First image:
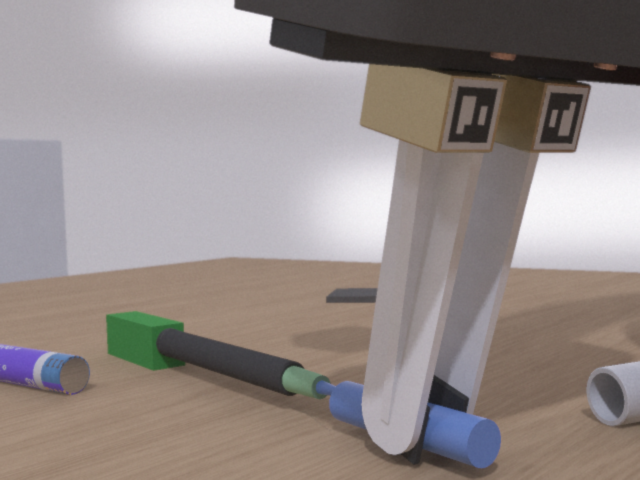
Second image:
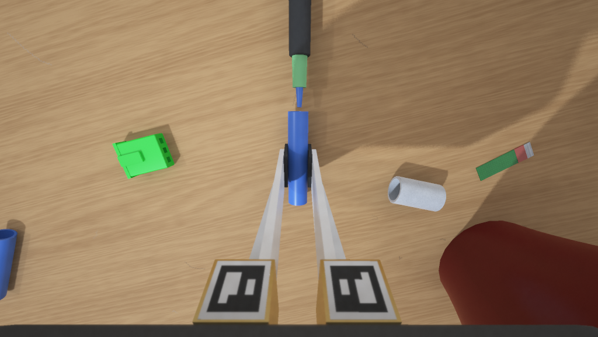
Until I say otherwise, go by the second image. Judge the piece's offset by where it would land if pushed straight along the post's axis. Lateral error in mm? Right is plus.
-0.7 mm
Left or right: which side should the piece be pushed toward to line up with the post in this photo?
right
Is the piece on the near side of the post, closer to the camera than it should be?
No
